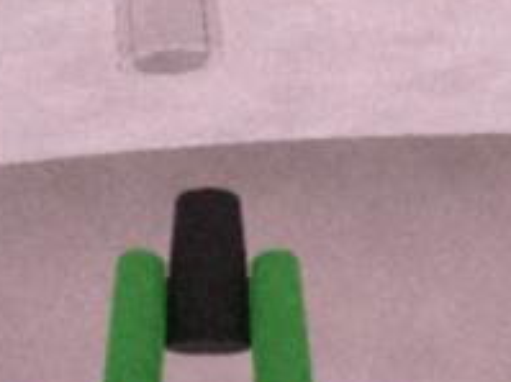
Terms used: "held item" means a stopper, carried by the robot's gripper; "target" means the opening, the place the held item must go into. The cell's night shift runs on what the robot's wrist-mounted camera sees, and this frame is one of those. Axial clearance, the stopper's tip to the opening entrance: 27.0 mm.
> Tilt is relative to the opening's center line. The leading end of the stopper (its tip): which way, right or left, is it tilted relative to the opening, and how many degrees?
Right, 5°
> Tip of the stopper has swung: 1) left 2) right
2
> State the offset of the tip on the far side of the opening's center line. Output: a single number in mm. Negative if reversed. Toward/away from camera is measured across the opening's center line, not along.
-2
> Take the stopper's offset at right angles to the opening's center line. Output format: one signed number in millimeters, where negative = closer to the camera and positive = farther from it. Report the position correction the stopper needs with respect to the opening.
2
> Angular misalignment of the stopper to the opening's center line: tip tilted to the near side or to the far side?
Far side
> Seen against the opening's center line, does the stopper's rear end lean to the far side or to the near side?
Near side
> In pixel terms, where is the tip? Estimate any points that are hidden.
(207, 200)
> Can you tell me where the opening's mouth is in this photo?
(171, 62)
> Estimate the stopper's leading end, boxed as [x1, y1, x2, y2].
[175, 187, 240, 212]
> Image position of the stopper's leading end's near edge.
(208, 187)
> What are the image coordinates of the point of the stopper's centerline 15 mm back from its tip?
(207, 282)
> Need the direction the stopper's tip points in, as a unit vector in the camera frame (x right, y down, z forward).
[0.00, -0.97, 0.25]
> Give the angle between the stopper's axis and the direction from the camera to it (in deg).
67 deg
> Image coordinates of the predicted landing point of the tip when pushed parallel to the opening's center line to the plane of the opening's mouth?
(193, 56)
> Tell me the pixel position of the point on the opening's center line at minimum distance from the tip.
(184, 204)
